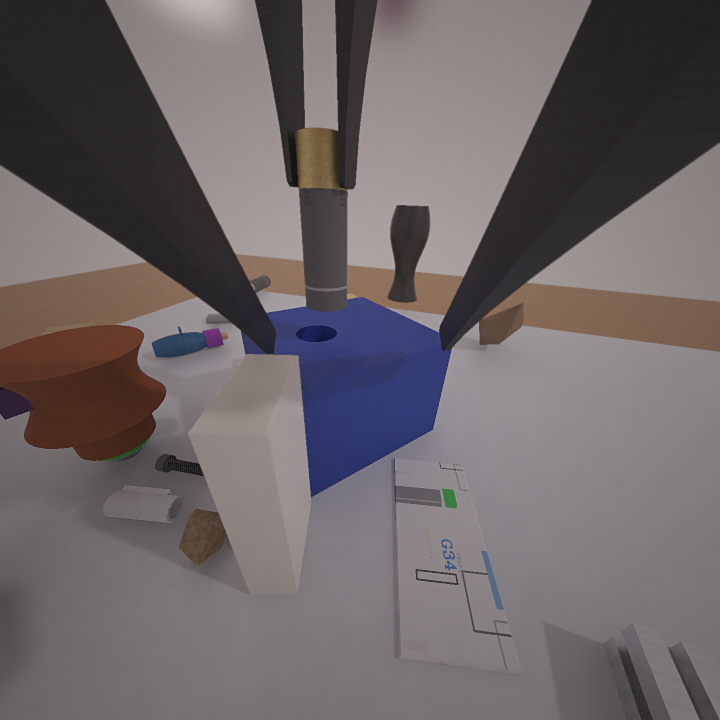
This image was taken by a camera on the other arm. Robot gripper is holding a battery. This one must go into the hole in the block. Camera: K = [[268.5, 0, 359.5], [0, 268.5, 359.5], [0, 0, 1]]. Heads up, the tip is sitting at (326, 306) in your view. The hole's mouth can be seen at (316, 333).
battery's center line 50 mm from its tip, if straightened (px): (323, 193)

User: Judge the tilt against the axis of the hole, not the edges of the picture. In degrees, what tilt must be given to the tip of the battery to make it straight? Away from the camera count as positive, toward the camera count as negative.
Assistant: +2°

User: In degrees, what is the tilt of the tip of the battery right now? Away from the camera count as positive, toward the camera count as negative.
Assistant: -2°

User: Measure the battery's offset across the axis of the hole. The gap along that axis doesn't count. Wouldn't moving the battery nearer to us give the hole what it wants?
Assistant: No

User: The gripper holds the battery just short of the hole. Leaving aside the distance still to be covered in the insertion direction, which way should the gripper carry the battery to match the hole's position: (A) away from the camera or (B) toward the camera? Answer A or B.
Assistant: A
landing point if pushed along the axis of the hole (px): (327, 339)
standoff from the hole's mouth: 19 mm

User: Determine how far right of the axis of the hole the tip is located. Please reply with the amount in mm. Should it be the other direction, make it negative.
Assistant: 6

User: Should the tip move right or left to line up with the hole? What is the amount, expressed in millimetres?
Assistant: left, 6 mm
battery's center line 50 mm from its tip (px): (323, 193)
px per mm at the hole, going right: 1.7
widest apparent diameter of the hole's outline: 41 px
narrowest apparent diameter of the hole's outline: 17 px
